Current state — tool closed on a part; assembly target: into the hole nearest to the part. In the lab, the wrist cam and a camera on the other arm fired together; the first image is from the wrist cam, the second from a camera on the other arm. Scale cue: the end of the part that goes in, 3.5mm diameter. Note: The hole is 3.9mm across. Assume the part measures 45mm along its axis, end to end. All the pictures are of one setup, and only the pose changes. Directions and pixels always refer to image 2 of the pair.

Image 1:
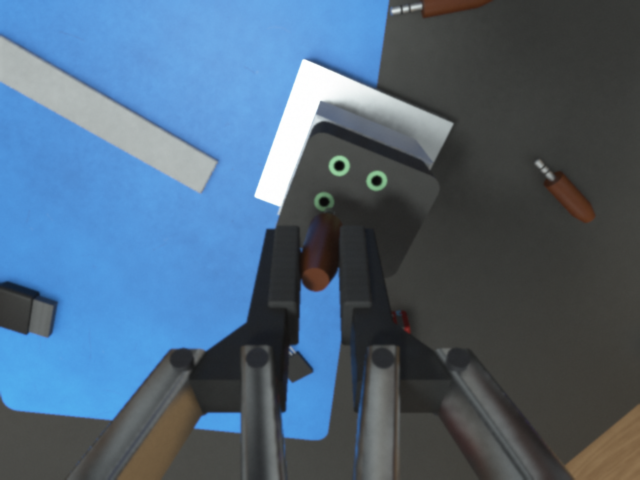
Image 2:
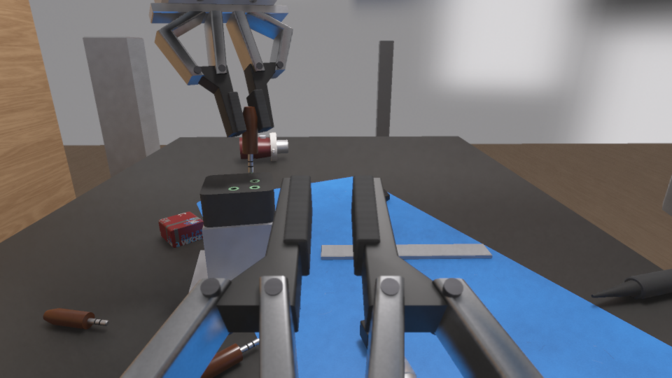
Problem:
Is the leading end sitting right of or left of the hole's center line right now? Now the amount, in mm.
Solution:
2.3 mm left
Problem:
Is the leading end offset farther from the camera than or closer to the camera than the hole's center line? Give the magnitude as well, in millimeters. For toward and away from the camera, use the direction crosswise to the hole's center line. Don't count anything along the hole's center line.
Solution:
0.6 mm farther
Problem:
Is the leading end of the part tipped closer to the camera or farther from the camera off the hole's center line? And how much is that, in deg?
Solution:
3° closer
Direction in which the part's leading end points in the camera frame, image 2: [-0.04, 0.96, 0.28]

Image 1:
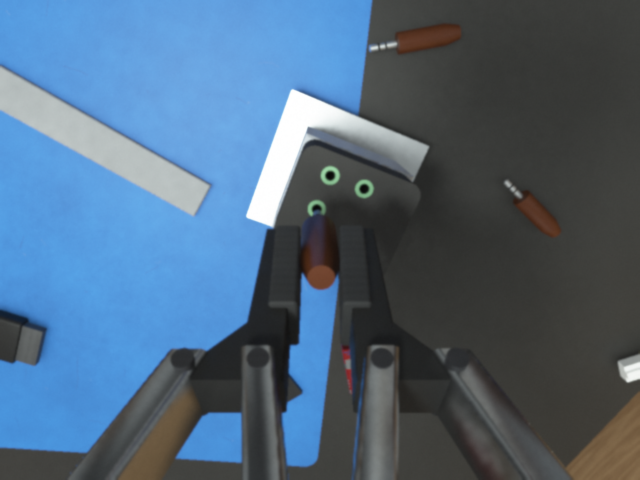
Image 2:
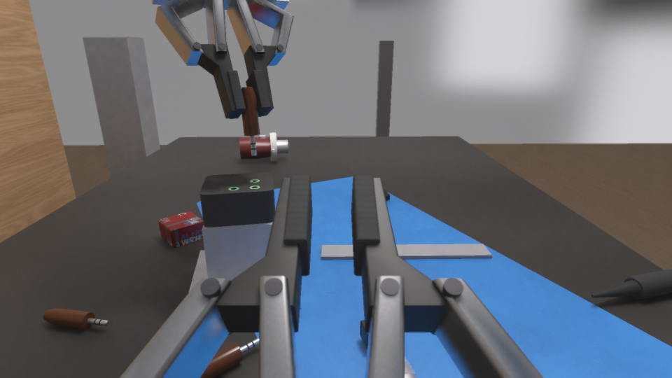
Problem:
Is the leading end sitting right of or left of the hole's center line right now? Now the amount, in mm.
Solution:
0.9 mm right
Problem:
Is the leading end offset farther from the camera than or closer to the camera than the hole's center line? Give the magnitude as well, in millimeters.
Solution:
2.8 mm closer
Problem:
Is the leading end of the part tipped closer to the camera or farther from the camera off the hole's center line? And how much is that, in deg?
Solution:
5° closer
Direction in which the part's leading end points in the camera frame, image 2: [0.05, 0.96, 0.26]

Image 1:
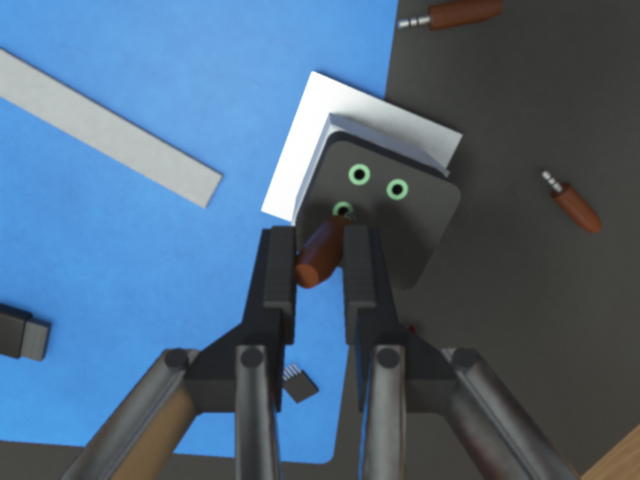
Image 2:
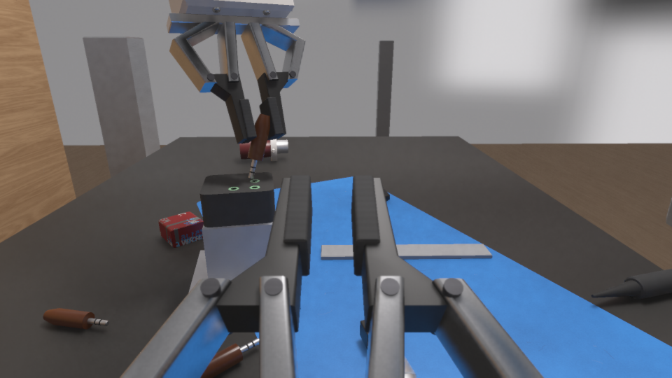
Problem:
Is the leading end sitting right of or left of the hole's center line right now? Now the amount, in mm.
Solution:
2.6 mm left
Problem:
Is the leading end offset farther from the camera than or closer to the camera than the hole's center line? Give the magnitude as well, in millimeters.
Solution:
0.3 mm closer
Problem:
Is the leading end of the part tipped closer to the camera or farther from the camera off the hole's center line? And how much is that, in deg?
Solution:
9° closer
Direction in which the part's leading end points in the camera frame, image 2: [-0.24, 0.96, 0.13]

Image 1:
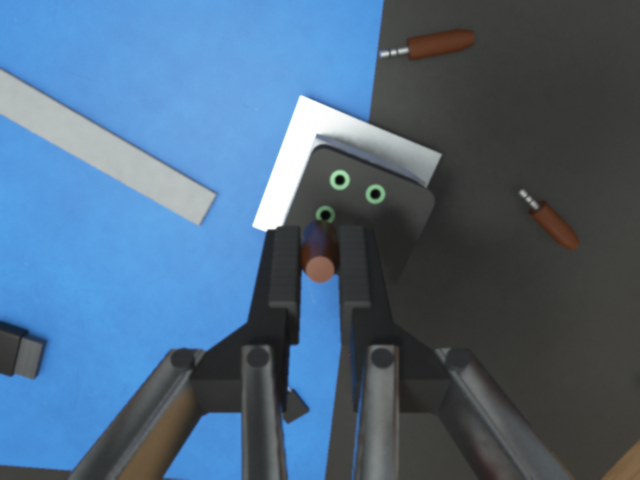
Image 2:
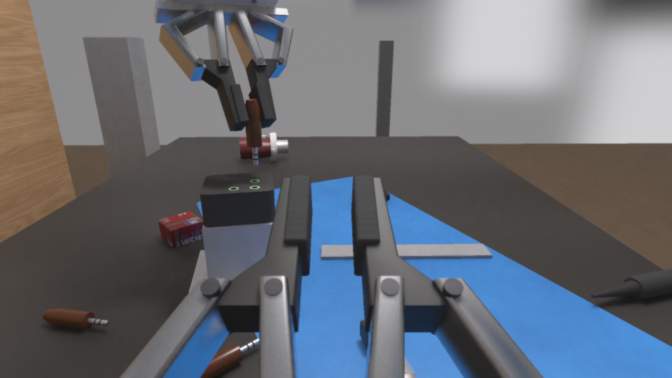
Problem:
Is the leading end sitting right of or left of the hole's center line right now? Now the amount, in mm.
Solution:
1.6 mm right
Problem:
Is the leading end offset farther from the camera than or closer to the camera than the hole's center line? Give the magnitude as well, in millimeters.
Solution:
1.6 mm farther
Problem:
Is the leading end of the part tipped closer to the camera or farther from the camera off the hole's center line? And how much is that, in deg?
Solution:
0°
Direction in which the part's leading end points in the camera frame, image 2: [0.00, 0.94, 0.34]

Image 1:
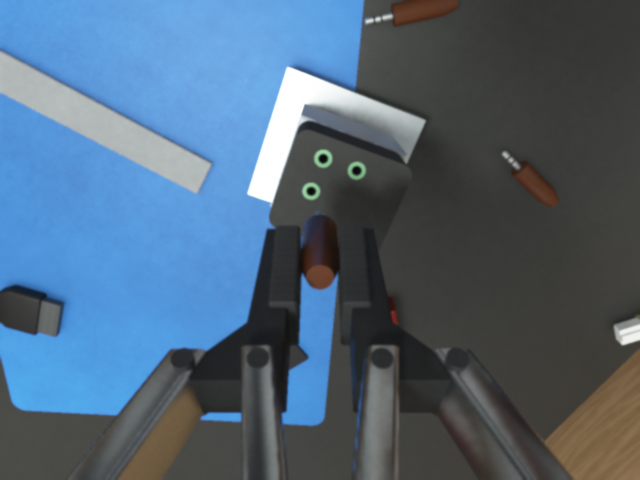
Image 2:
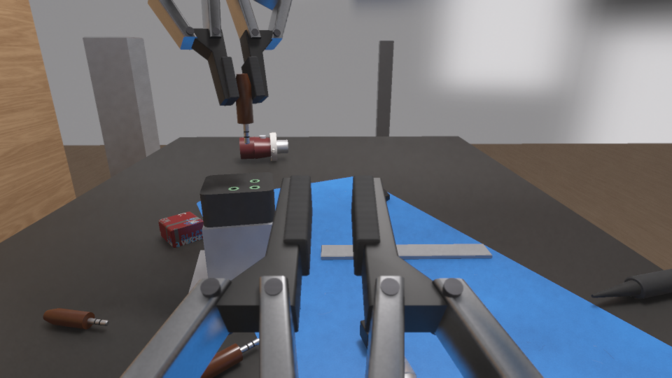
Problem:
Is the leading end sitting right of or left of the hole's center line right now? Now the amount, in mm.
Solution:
3.2 mm left
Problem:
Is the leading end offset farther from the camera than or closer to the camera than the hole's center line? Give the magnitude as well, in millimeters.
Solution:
1.1 mm closer
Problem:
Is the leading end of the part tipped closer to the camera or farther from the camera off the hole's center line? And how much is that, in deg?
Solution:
0°
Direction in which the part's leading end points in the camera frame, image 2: [0.00, 0.94, 0.34]
